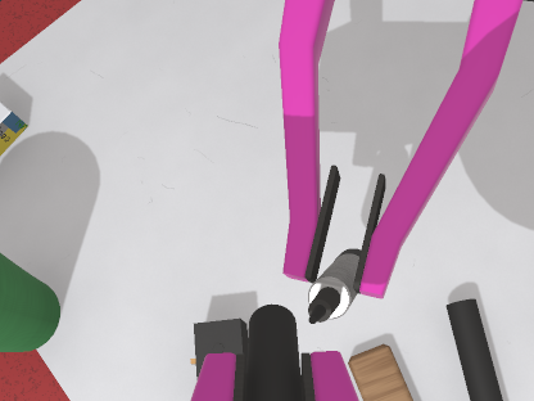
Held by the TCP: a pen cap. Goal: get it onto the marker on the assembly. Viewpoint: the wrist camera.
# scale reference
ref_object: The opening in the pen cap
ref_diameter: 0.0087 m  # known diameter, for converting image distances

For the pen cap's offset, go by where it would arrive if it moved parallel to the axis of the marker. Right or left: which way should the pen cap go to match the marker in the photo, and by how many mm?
Right, 9.5 mm

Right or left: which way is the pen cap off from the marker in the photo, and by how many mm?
Left, 9.5 mm

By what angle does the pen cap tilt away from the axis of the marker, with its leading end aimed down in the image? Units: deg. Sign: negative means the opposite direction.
-15

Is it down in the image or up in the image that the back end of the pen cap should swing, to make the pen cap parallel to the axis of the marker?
Up

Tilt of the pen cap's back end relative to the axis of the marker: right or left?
Right

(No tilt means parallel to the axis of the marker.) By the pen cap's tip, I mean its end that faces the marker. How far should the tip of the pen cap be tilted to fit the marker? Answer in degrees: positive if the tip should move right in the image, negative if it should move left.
+15°
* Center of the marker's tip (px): (312,320)
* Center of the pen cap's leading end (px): (272,324)
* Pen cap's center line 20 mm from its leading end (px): (273,367)
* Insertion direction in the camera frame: [0.27, -0.17, 0.95]
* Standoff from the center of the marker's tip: 6.9 mm
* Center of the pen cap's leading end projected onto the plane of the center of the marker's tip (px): (278,317)
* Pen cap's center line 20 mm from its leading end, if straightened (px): (250,347)
